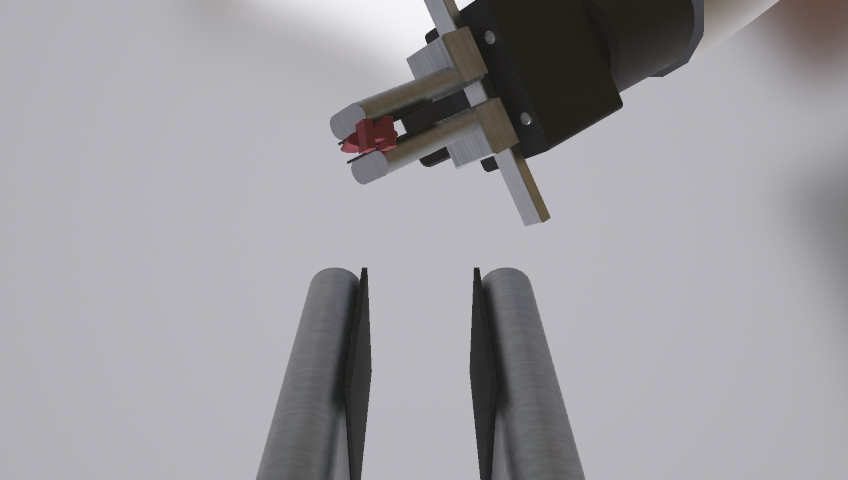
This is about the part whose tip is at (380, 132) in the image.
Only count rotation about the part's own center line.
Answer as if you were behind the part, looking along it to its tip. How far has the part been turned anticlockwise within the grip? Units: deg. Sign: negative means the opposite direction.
18
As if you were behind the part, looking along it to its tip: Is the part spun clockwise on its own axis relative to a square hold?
No
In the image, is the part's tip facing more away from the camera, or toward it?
Toward
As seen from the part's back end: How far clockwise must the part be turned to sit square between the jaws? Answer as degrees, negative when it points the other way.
18
